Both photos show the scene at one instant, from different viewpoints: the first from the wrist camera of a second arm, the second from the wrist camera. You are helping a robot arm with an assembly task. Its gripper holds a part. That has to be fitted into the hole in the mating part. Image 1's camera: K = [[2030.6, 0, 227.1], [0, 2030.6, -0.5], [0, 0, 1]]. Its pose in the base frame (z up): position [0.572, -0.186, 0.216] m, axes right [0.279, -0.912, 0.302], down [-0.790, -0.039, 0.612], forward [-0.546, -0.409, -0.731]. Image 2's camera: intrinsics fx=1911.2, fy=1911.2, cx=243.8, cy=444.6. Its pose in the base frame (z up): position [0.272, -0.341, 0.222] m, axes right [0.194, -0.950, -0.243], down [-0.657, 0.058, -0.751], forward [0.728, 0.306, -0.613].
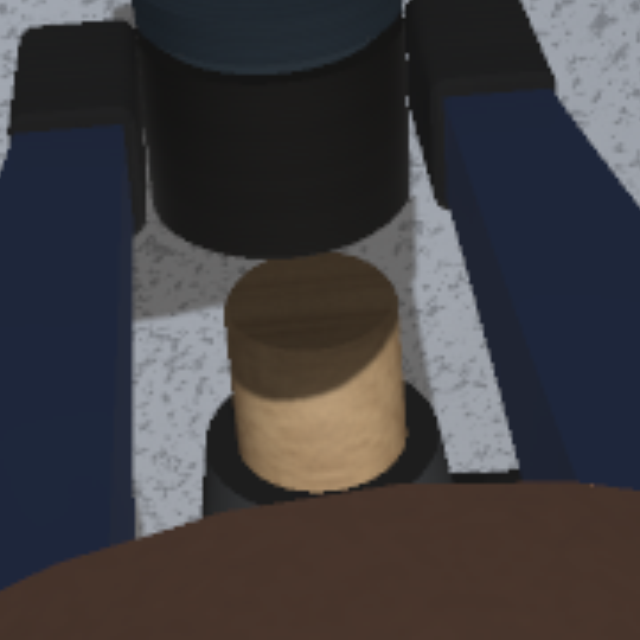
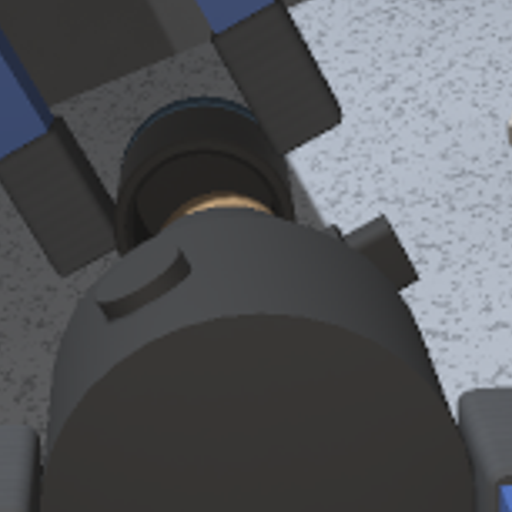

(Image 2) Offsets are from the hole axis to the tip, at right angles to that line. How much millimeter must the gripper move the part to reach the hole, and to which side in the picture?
2.1 mm to the left

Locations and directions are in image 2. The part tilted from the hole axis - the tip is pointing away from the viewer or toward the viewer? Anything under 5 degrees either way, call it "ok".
ok

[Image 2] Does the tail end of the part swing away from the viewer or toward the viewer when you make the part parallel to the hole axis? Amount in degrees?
Toward, 1.3 degrees
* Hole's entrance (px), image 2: x=204, y=227
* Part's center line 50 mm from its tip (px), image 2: x=245, y=426
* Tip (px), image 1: x=310, y=298
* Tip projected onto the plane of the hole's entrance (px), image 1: x=302, y=184
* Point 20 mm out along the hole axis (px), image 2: x=205, y=278
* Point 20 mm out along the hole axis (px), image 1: x=294, y=377

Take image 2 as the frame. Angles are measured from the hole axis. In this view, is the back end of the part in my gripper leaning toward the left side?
No
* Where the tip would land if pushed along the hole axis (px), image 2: x=221, y=225
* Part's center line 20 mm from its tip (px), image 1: x=324, y=469
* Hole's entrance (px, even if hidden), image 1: x=281, y=191
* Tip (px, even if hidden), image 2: x=222, y=254
